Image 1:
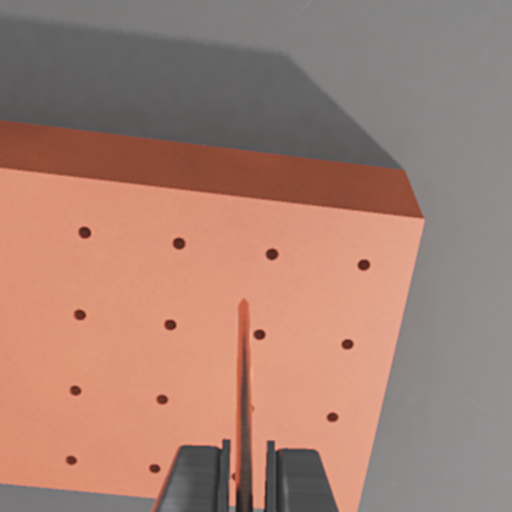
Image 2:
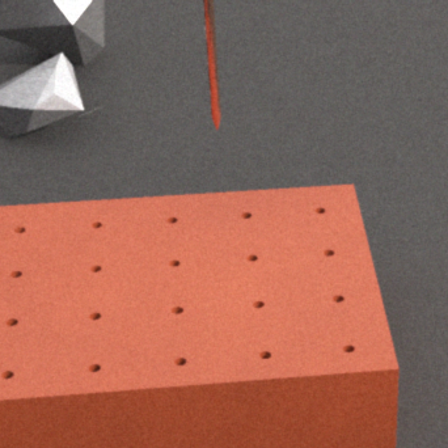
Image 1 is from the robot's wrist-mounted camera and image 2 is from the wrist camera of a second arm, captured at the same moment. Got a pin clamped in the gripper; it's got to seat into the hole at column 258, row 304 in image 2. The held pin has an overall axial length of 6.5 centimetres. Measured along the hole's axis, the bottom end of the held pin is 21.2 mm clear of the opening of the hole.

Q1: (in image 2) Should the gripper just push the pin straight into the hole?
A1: Not yet. Move the pin 7 mm right and 34 mm towards the camera. Then push it straight in.
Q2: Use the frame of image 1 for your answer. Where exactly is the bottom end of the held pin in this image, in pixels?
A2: x=244, y=298
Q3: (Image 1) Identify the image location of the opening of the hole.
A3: x=247, y=408
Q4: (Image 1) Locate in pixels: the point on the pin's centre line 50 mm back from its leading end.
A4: x=244, y=493
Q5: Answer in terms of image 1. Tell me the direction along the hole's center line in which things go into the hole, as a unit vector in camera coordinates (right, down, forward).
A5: [-0.01, -0.48, 0.88]
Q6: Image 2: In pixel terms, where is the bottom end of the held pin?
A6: x=217, y=129
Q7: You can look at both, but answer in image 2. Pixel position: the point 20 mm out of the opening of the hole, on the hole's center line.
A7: x=255, y=223
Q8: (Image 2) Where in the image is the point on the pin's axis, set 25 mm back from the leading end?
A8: x=209, y=20
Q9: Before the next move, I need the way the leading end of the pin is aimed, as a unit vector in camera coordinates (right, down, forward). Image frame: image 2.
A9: [0.00, 0.79, 0.62]
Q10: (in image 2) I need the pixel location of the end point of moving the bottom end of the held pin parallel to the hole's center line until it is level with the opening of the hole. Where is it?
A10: x=222, y=212
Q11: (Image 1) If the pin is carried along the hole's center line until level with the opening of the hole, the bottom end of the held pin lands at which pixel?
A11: x=243, y=242
